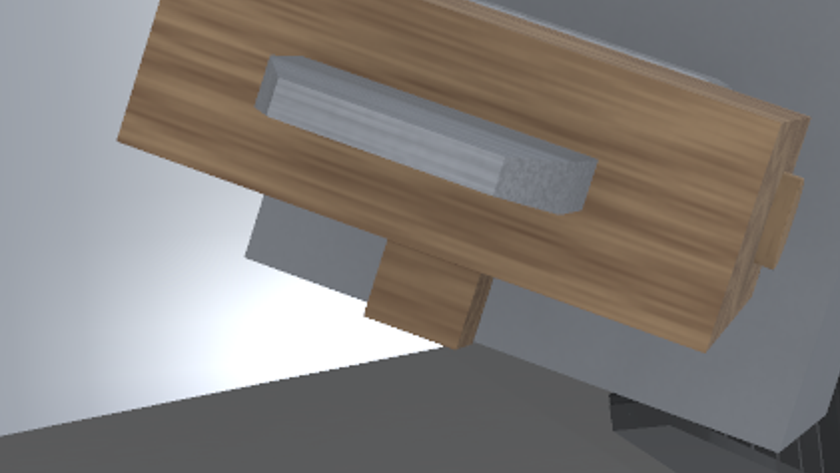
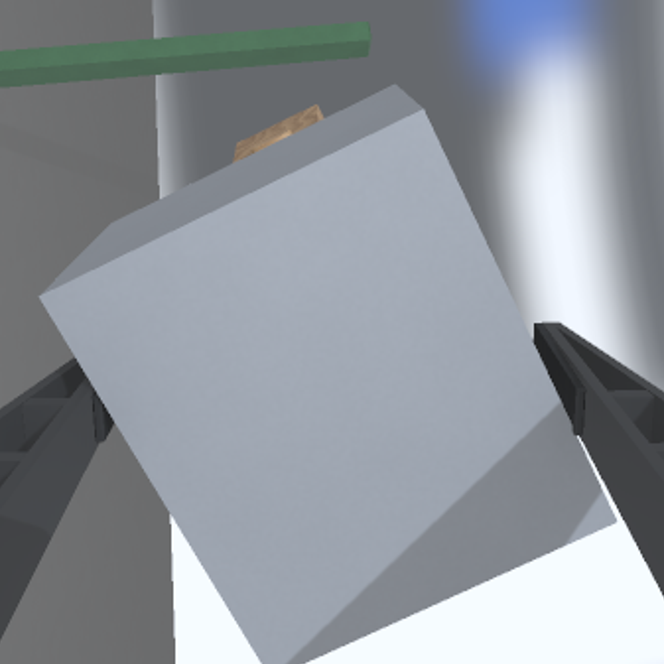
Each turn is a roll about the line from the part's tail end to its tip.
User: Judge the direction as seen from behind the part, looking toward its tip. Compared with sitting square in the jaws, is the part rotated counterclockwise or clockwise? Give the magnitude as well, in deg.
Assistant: 25.6 deg counterclockwise
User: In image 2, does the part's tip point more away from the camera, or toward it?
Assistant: Away
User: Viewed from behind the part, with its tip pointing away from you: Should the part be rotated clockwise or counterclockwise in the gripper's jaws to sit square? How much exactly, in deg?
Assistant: 25.6 deg clockwise
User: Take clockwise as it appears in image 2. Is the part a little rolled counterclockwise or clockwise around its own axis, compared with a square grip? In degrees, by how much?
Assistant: 25.6 deg counterclockwise
